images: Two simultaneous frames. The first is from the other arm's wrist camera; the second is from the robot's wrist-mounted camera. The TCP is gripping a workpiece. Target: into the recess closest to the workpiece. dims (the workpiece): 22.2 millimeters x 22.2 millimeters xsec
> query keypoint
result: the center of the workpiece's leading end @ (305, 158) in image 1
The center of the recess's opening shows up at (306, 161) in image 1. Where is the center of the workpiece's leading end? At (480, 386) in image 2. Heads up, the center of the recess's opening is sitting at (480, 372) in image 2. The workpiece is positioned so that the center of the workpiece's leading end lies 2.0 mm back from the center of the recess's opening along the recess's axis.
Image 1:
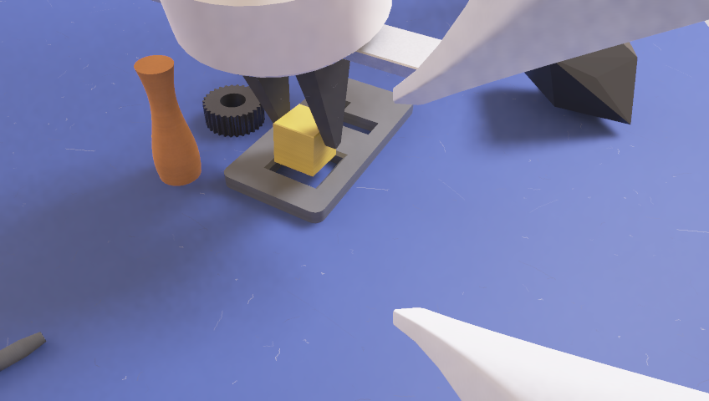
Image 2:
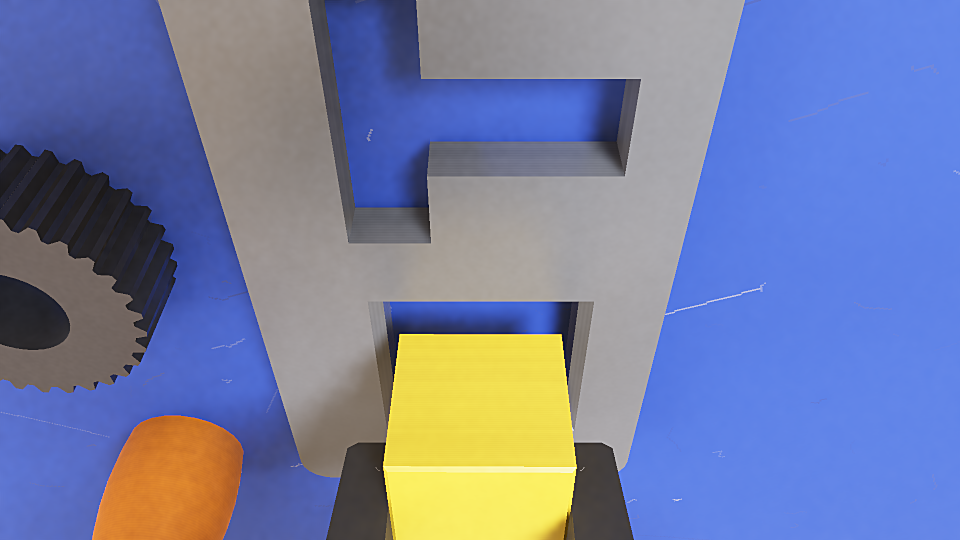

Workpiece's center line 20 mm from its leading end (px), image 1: (306, 124)
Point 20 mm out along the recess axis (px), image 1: (305, 128)
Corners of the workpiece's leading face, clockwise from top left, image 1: (275, 162), (299, 142), (334, 155), (312, 176)
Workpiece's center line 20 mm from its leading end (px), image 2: (479, 505)
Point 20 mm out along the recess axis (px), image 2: (481, 494)
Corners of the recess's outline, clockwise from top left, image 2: (381, 310), (580, 310), (564, 424), (397, 424)
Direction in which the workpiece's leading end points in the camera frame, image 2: [0.01, -0.64, 0.77]
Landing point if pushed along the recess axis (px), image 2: (480, 375)
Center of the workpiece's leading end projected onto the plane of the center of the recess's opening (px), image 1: (305, 161)

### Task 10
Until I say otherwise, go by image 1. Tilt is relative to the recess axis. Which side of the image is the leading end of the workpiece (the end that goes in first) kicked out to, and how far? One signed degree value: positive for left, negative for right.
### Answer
2°

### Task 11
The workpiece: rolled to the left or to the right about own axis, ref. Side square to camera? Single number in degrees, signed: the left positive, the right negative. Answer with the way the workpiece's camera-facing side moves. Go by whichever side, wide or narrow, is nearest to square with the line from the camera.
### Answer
32

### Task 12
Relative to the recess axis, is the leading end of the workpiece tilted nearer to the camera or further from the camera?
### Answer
Nearer

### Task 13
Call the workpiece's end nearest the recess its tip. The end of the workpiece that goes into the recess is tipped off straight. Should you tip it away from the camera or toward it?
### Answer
away

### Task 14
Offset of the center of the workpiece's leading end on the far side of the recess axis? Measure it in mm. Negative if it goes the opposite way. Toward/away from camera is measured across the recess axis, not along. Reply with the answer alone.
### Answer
-0.6
